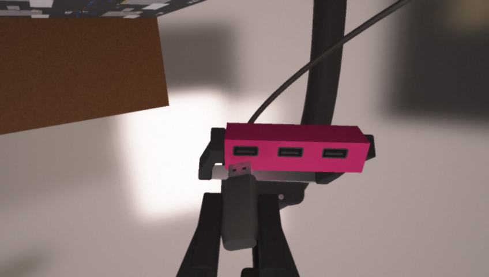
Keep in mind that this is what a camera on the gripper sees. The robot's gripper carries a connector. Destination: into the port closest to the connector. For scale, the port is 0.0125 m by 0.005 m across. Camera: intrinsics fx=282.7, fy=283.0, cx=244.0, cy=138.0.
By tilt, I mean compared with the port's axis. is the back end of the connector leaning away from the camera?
yes

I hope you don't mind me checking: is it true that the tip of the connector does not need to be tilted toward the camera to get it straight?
Yes

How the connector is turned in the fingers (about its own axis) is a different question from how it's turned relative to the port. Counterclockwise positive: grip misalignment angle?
+15°

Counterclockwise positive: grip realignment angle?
-15°

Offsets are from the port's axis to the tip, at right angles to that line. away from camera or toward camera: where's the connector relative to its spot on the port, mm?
away from camera, 5 mm

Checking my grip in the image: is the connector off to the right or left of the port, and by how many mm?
Left, 3 mm

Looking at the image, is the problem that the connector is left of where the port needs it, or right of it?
It's left of it.

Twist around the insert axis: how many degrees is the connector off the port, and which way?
15°, counterclockwise

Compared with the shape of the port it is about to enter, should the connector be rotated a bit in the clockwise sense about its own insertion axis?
Yes

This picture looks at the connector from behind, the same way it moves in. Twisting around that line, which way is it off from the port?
Counterclockwise.
